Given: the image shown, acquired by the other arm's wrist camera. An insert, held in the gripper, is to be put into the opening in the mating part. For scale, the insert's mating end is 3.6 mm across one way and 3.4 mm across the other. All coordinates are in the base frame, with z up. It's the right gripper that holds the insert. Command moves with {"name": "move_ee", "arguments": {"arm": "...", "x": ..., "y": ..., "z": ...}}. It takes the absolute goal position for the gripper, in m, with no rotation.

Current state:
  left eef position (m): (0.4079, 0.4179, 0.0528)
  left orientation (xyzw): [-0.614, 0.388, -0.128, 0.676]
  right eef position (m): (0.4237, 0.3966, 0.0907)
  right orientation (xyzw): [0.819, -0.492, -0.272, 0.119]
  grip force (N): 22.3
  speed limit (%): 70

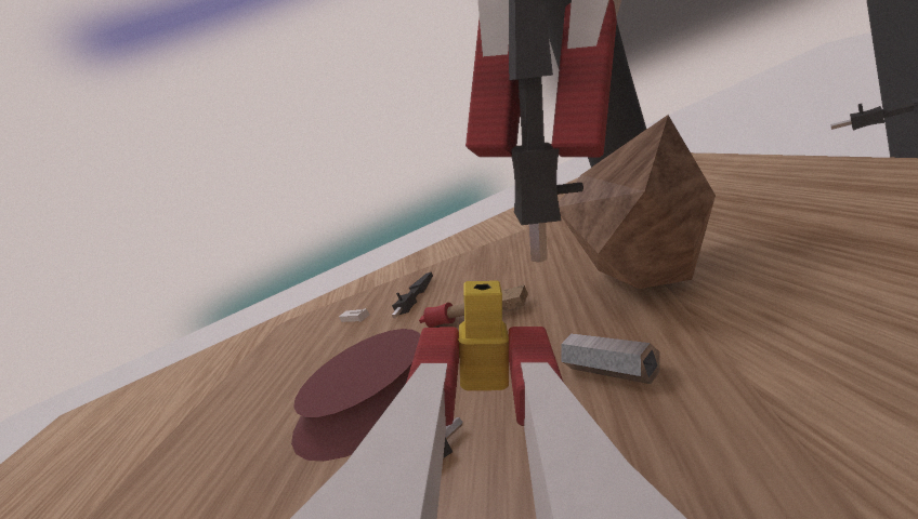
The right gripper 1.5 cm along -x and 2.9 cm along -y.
{"name": "move_ee", "arguments": {"arm": "right", "x": 0.4087, "y": 0.3676, "z": 0.0907}}

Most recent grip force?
22.3 N
